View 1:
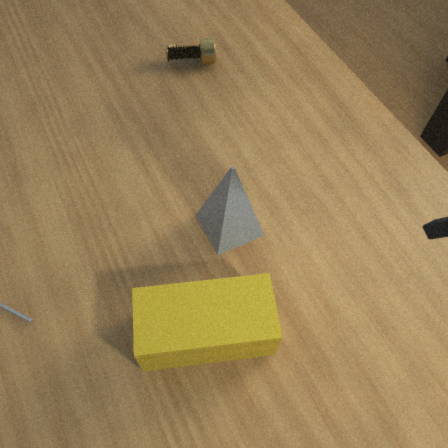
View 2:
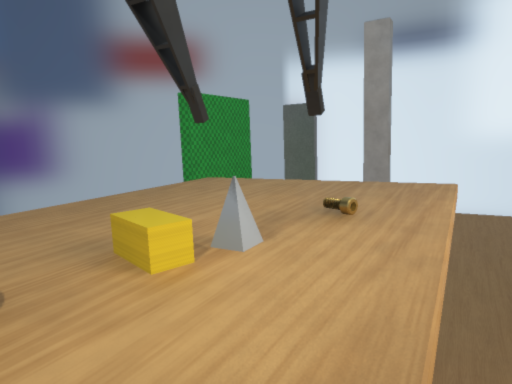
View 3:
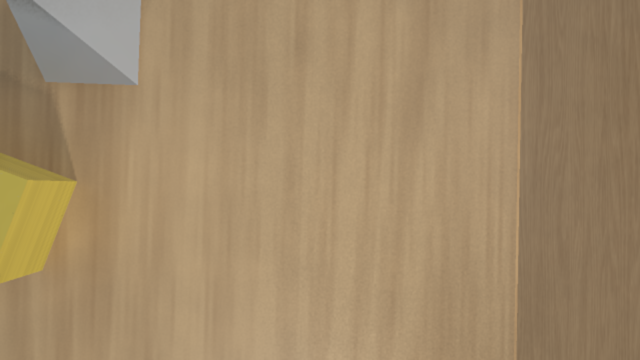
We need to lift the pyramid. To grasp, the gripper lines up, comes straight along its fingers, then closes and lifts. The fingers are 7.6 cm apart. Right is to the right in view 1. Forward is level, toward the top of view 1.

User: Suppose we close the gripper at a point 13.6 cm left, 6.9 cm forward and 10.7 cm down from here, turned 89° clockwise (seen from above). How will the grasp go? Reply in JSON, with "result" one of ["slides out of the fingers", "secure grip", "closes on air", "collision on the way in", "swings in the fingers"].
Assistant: {"result": "secure grip"}
